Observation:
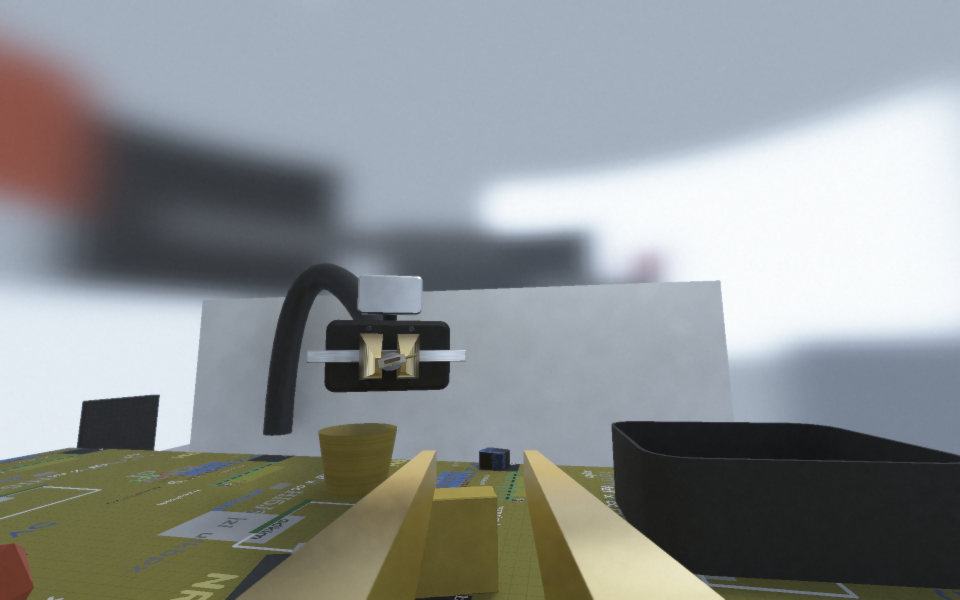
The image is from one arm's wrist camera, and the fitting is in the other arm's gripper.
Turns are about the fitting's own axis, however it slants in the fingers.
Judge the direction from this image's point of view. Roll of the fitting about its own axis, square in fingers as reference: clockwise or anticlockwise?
anticlockwise
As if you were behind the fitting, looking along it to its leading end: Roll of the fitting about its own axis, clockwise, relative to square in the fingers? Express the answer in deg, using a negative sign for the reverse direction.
14
